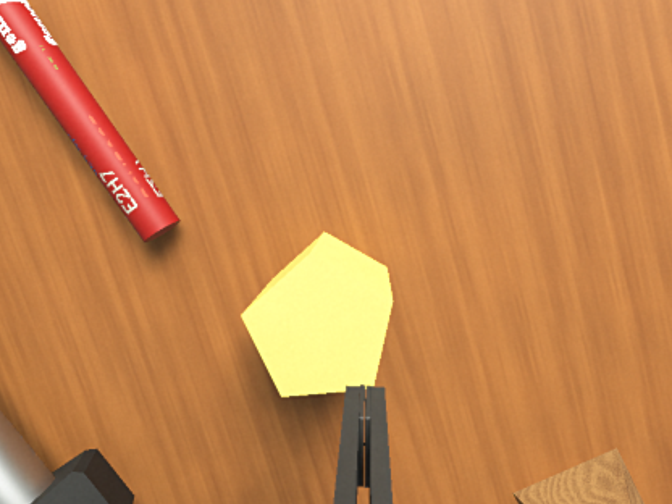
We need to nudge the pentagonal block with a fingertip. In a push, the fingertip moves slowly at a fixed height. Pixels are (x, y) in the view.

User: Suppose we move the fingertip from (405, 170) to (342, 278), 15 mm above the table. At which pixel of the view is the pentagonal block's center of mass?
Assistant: (326, 308)

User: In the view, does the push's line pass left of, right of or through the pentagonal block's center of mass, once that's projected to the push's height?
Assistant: Through it

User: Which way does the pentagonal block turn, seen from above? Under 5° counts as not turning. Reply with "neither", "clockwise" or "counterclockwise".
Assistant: neither
